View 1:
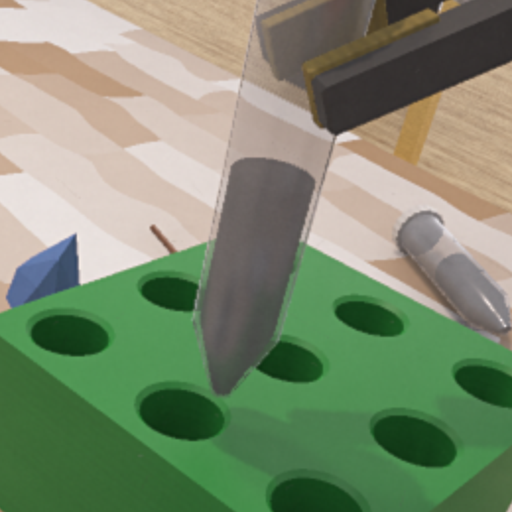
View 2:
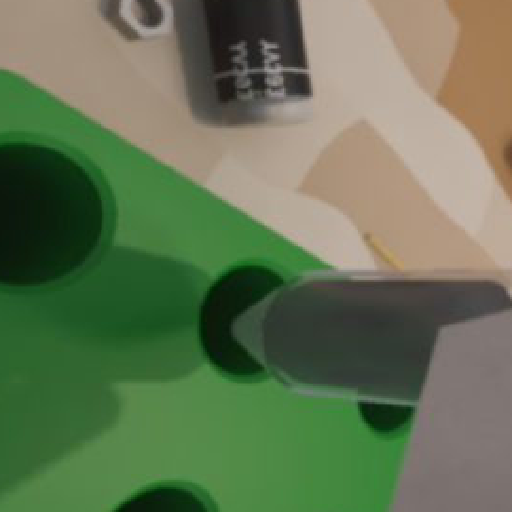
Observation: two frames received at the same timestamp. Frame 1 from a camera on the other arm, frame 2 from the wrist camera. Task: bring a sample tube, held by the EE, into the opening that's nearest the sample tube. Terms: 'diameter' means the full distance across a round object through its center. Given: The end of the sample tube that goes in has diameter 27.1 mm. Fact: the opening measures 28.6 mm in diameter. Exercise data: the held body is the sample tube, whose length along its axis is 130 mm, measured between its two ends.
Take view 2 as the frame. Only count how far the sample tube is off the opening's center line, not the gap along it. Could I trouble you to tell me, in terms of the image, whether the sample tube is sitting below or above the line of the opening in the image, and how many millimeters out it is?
Below, 2.1 mm
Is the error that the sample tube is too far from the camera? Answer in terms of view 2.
No
